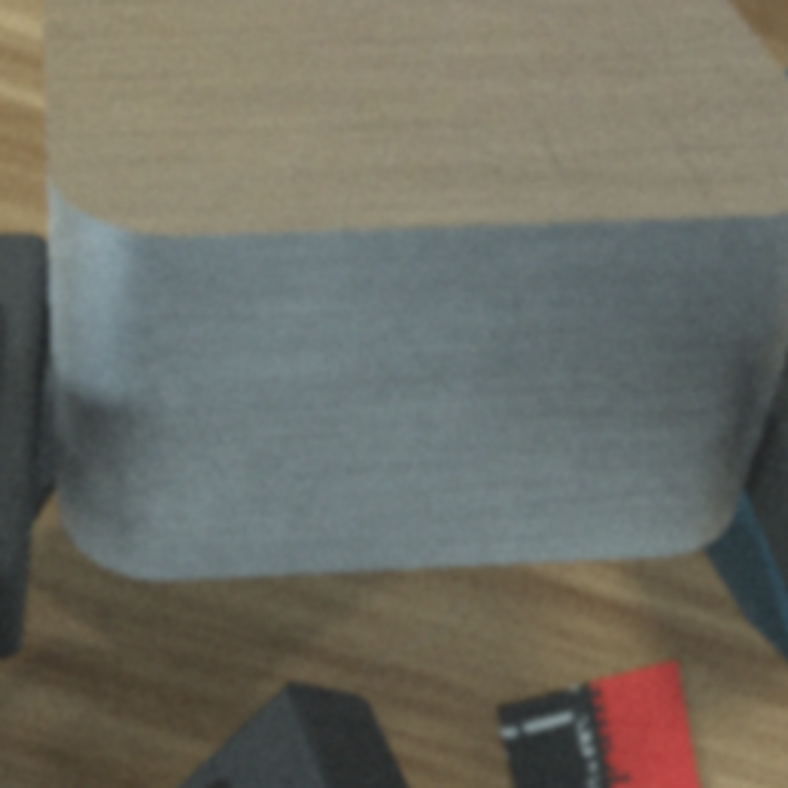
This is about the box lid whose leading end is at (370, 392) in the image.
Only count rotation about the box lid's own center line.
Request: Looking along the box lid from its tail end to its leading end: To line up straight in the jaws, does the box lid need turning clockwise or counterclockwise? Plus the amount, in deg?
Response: 4 deg clockwise
